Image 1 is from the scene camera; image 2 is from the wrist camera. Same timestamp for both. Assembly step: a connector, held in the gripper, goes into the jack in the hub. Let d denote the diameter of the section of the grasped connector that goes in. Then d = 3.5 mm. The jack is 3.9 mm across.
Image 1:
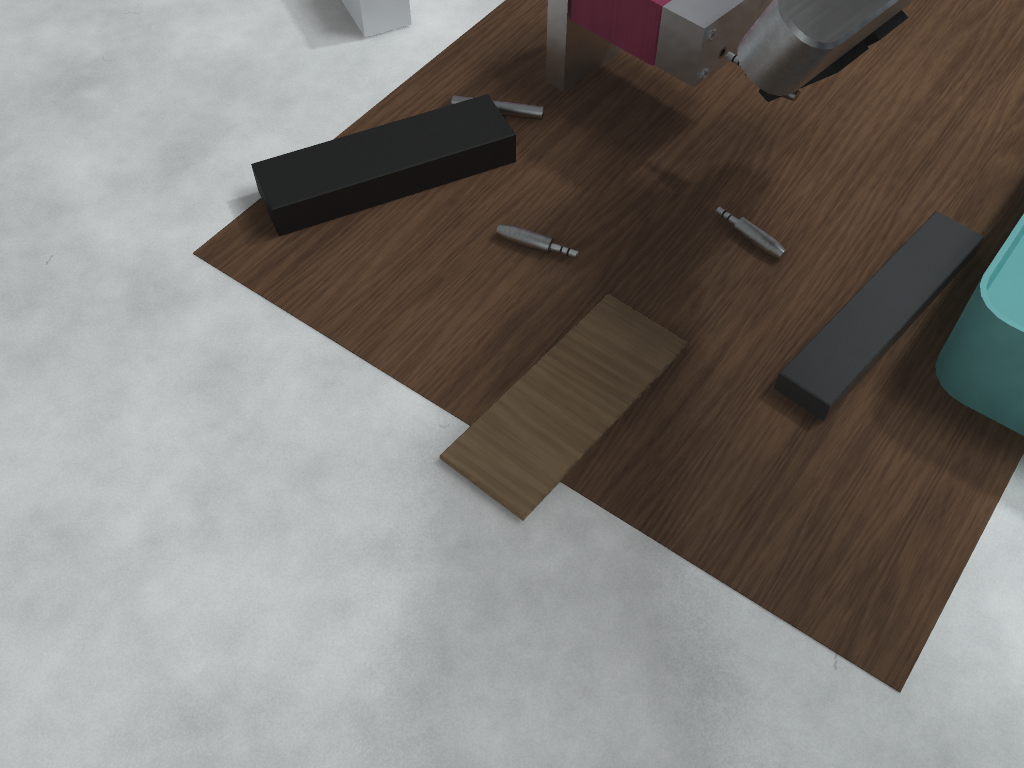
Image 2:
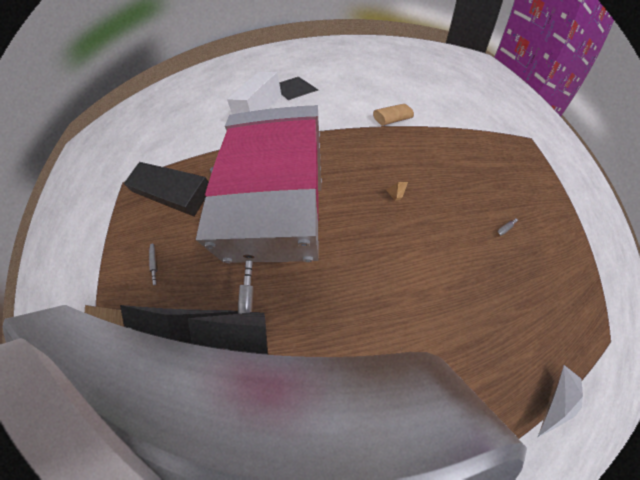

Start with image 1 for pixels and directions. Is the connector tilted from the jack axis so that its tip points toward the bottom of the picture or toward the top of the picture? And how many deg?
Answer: Up, 3 degrees
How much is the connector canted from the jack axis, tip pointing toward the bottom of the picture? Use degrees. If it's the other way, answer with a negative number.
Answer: -3
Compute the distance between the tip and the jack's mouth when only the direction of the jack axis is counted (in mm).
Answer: 2.3 mm
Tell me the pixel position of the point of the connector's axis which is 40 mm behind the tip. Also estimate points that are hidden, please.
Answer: (794, 94)
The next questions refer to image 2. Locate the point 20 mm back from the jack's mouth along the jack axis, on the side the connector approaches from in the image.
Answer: (245, 293)
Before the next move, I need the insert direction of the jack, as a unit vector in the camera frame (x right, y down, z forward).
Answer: [-0.02, -0.91, 0.41]
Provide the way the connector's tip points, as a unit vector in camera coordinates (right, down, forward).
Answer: [0.00, -0.93, 0.37]
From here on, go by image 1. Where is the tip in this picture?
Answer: (727, 54)
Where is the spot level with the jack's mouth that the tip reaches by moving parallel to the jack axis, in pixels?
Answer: (723, 52)
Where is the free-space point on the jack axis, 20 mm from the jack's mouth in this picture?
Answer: (756, 70)
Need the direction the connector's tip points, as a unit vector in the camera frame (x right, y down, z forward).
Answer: [-0.71, -0.60, 0.38]
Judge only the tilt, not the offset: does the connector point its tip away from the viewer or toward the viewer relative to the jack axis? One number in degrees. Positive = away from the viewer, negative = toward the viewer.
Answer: -1
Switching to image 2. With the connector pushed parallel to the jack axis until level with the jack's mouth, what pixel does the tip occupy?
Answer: (249, 256)
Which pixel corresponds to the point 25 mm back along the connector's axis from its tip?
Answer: (245, 307)
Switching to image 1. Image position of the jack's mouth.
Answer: (722, 52)
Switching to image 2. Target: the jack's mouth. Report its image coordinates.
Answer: (248, 256)
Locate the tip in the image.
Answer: (249, 260)
